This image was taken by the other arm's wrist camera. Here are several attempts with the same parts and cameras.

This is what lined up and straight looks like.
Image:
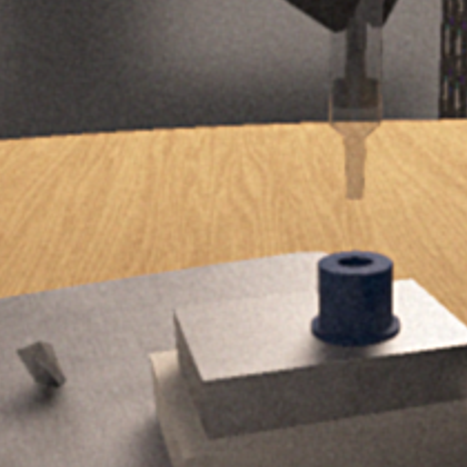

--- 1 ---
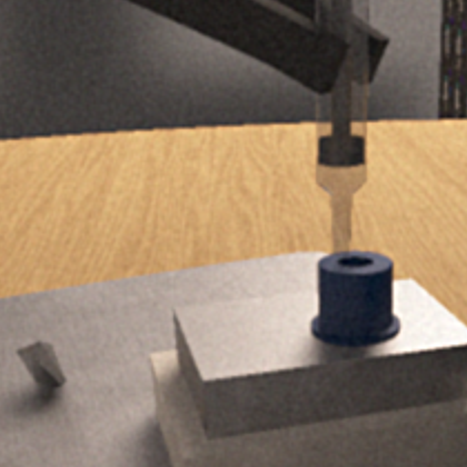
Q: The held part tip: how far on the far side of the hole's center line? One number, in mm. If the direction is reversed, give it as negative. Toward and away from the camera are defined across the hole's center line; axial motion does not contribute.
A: -2.1

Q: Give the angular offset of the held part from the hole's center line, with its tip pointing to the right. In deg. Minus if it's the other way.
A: 0

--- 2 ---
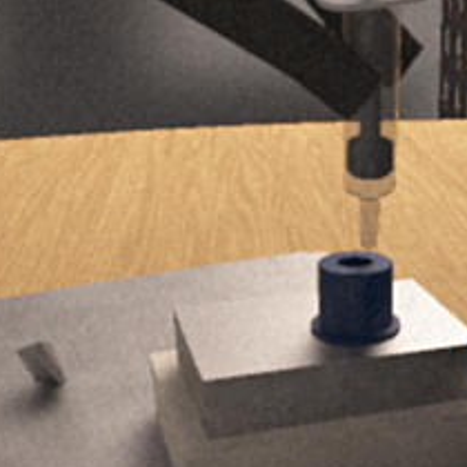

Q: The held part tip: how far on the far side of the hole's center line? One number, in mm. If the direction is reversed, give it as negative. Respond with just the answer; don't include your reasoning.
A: 0.3

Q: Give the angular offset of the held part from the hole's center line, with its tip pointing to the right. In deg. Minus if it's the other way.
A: 0

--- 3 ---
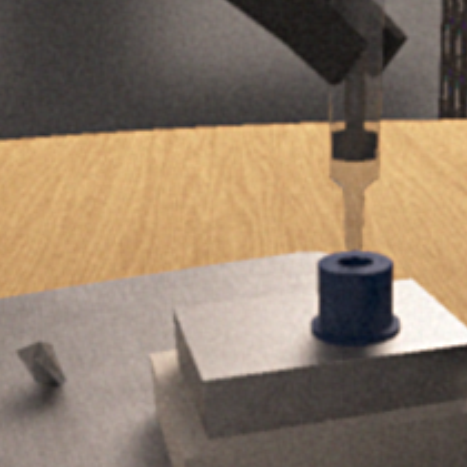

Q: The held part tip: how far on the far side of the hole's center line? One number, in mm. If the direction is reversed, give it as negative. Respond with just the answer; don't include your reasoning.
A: -1.4

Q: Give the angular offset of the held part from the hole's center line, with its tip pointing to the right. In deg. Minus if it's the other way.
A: -1

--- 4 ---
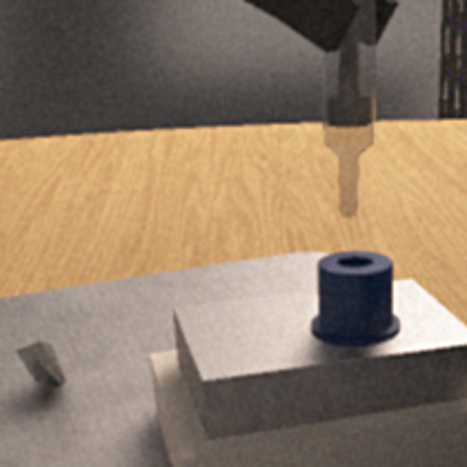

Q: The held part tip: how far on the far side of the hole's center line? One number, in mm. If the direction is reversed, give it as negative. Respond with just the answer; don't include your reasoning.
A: 1.0

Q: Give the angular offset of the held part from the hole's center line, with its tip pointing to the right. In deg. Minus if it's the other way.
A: 0

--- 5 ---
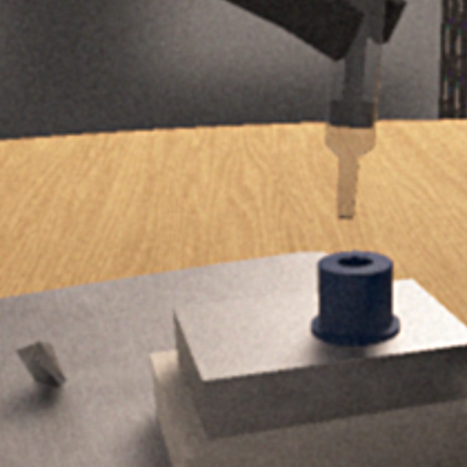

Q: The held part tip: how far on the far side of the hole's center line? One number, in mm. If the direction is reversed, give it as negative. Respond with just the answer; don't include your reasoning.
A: 3.5

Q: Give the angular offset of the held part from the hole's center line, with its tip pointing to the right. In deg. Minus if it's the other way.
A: -3

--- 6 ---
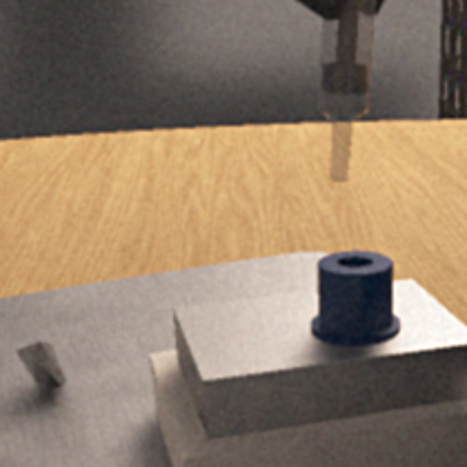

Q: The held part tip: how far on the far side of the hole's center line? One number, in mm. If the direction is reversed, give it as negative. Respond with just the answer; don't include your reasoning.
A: 7.6

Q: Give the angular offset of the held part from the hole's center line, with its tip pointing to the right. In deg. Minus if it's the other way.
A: -3
